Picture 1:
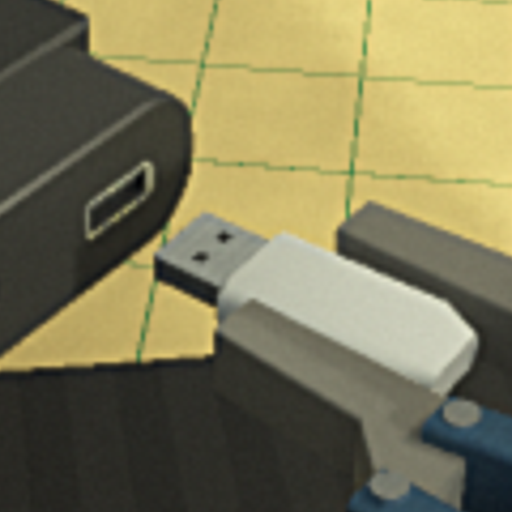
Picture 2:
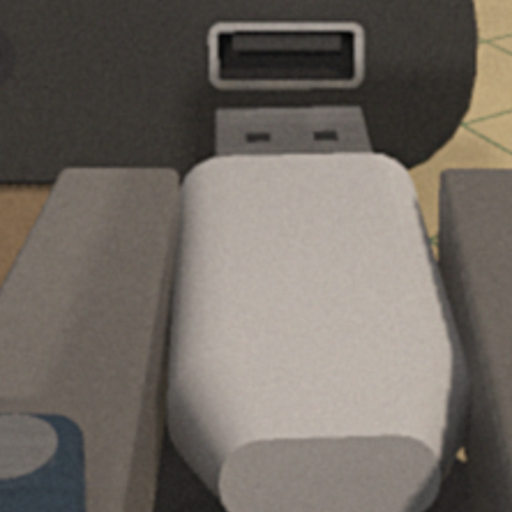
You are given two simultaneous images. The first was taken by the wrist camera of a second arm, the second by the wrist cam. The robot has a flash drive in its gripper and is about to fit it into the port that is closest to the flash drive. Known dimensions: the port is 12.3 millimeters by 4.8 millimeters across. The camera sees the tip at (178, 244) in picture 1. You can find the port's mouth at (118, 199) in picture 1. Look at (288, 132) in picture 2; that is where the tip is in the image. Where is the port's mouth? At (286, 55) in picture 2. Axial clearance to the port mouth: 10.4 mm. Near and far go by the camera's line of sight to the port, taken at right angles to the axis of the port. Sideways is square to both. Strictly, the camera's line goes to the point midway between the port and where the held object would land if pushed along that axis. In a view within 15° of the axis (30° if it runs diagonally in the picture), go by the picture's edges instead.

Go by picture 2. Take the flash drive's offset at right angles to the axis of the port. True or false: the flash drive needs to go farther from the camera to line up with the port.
False
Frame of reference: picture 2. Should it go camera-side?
Yes.
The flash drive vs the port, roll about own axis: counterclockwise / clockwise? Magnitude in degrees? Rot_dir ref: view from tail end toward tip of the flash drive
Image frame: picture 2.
0 degrees
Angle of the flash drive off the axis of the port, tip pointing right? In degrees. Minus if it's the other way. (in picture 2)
-2
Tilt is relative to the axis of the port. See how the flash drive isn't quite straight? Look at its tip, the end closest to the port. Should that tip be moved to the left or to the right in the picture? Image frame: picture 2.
Right
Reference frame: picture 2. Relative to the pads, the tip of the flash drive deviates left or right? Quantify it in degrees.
left, 3 degrees
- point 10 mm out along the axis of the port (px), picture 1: (175, 228)
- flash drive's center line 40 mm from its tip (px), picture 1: (432, 359)
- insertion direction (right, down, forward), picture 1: [-0.81, -0.29, 0.51]
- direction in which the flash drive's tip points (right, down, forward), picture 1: [-0.84, -0.27, 0.48]
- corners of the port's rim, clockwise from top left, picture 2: (217, 30), (355, 29), (355, 80), (217, 81)
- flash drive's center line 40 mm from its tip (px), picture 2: (325, 440)
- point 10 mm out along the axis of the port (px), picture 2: (287, 100)
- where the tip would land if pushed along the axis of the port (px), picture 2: (287, 83)
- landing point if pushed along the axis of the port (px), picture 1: (119, 214)
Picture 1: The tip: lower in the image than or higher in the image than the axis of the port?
lower
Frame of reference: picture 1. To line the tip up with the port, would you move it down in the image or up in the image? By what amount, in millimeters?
up, 1.8 mm
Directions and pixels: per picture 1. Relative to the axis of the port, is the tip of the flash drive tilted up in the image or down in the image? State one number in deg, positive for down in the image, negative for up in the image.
2
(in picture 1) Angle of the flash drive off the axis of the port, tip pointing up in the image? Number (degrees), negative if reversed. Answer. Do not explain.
-2
